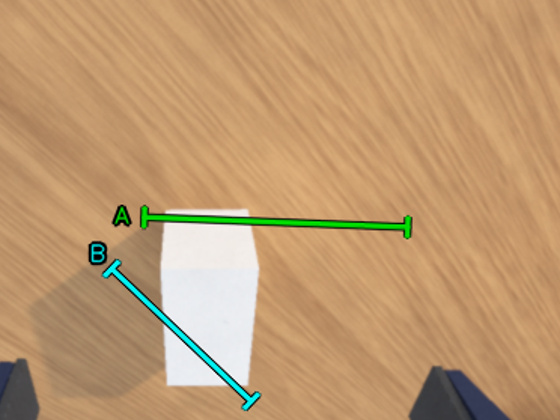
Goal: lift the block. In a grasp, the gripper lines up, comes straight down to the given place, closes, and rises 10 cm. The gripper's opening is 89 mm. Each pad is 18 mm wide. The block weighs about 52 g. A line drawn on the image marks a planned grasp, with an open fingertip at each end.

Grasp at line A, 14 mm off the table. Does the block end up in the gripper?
No.
